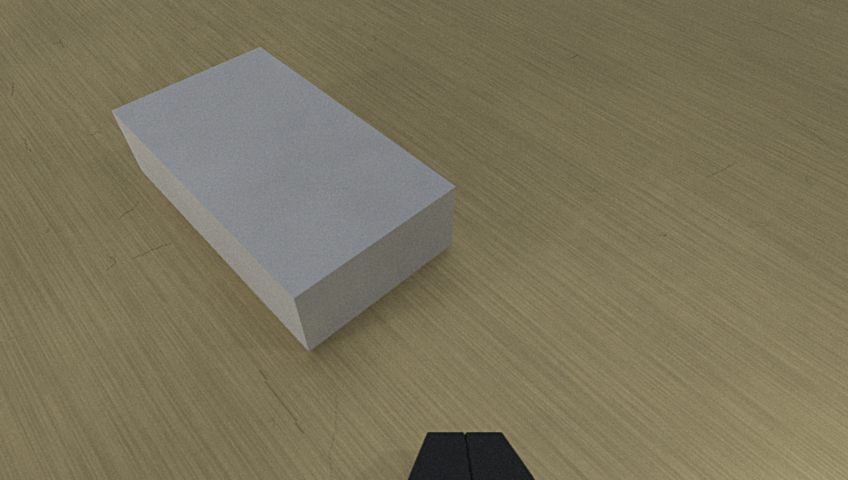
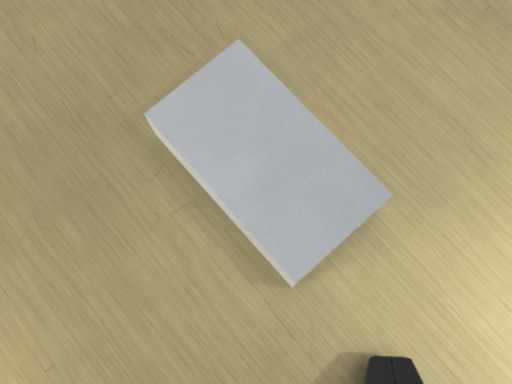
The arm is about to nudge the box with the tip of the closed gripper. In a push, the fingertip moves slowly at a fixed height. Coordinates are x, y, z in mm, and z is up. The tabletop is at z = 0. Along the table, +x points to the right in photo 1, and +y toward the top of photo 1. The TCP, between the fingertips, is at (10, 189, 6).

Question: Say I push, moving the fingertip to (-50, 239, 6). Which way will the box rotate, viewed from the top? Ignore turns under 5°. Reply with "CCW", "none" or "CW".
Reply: CW
